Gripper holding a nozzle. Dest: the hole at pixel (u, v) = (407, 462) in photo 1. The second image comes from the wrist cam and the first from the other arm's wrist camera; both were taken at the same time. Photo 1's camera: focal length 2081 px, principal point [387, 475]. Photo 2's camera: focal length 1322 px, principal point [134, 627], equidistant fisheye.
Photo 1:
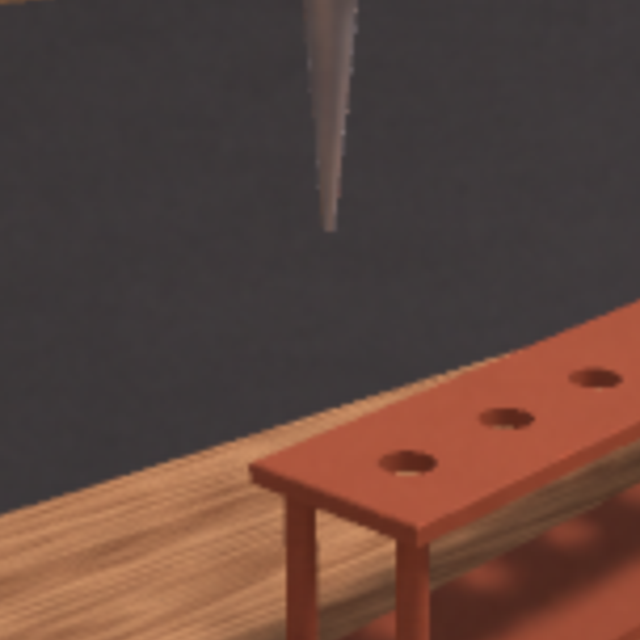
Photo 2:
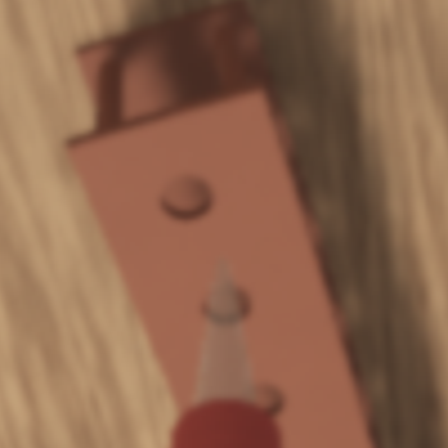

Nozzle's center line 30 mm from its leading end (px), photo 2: [225, 390]
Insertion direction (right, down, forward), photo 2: [0.00, -0.75, 0.66]
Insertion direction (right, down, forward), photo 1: [0.00, 0.91, 0.41]
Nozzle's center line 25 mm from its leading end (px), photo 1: [329, 60]
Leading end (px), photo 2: [222, 262]
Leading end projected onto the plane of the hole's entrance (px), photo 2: [210, 140]
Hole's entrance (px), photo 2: [186, 198]
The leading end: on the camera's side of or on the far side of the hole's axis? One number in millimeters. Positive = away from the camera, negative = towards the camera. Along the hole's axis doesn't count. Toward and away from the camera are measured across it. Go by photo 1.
-2.1
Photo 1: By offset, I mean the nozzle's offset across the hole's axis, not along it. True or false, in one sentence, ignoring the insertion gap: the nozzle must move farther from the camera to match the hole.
True, it must move farther from the camera.
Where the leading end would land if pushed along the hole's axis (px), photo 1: [330, 468]
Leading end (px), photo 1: [328, 229]
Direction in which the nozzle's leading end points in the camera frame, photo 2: [0.04, -0.75, 0.66]
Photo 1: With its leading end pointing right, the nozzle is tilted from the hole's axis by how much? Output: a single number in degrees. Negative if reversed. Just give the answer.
-1
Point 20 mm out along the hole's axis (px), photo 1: [408, 341]
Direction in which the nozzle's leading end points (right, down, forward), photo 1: [-0.02, 0.90, 0.44]
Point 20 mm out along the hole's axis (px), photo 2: [190, 260]
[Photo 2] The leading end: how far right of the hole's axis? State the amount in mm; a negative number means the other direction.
4.8
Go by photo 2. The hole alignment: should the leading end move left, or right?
Left
